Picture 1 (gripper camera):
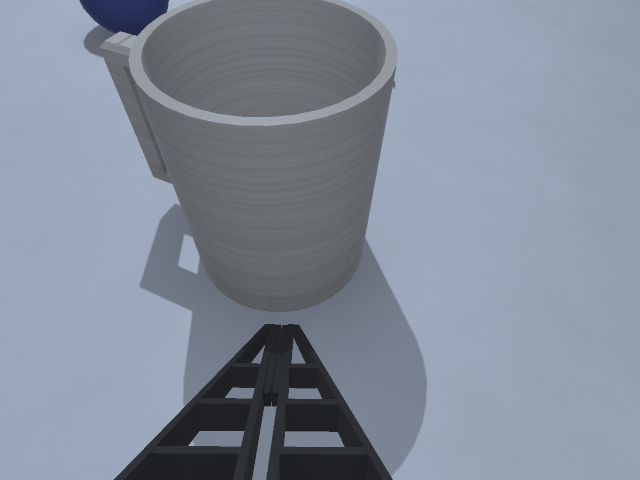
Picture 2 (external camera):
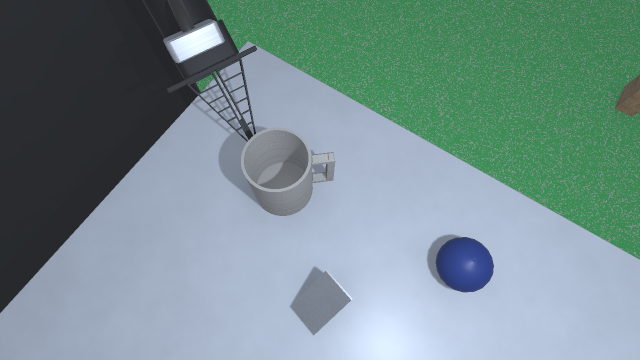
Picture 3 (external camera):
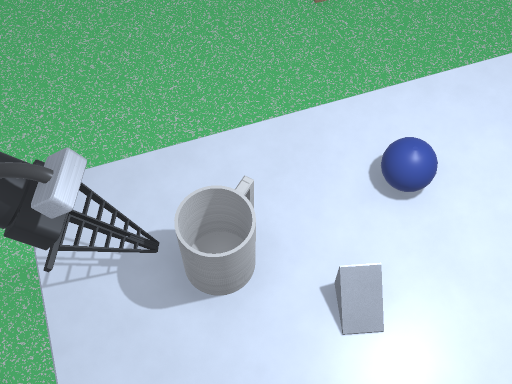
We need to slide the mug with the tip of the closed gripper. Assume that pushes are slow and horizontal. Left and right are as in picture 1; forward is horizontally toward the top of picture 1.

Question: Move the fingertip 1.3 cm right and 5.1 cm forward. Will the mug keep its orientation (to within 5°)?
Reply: No.

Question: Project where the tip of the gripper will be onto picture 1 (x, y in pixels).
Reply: (320, 215)

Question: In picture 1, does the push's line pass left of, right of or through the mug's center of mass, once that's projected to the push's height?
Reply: Right of it

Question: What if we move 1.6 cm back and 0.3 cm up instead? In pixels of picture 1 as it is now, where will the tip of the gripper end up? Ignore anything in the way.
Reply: (278, 374)

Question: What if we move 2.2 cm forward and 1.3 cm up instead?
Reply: (283, 255)
